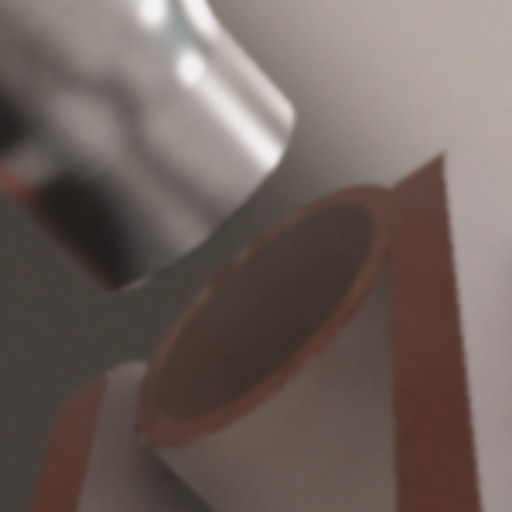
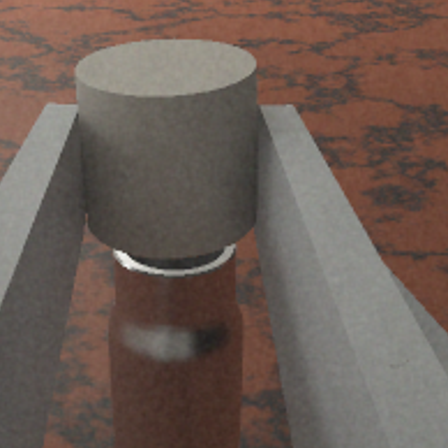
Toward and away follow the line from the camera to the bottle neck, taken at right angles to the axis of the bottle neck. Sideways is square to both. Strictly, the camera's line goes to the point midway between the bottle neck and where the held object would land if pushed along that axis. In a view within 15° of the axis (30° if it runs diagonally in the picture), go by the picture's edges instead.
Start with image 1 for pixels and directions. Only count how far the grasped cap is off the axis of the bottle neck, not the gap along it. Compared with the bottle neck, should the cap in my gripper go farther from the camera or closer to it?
It should go farther from the camera.
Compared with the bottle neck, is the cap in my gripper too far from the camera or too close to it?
It's too close to the camera.
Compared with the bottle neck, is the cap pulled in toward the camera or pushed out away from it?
Pulled in
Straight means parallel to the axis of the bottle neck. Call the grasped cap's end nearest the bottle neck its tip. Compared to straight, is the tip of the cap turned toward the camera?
No
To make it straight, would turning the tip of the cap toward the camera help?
Yes
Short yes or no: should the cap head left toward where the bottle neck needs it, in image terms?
No
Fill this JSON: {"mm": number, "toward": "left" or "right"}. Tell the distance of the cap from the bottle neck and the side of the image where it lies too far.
{"mm": 2, "toward": "left"}
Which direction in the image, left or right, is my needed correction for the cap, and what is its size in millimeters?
Right, 2 mm
